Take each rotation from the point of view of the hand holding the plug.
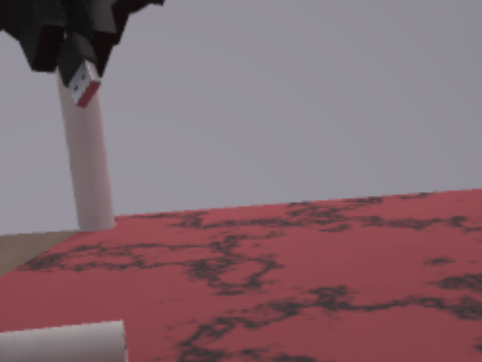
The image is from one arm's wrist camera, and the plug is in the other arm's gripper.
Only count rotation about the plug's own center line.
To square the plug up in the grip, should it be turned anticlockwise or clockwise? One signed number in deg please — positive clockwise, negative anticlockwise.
17
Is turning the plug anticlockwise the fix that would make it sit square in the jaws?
No
